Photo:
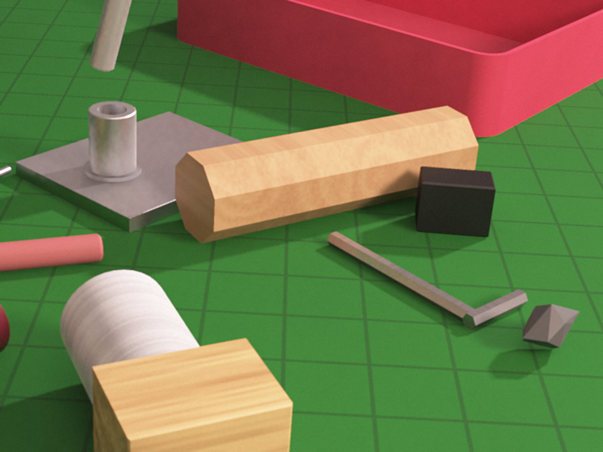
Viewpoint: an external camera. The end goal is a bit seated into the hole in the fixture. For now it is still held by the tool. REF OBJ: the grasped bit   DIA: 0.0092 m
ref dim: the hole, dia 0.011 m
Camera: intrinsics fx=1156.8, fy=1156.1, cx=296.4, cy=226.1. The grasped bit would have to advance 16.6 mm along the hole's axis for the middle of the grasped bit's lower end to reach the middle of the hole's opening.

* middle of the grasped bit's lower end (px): [101, 67]
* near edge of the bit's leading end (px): [101, 70]
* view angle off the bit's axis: 71 degrees
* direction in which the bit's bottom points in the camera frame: [-0.30, 0.86, 0.41]
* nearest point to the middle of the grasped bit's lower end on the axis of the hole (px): [111, 67]
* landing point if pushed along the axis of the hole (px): [101, 109]

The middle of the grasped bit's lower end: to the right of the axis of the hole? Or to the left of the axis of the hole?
left

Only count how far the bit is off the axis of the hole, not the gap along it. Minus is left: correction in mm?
3.9 mm
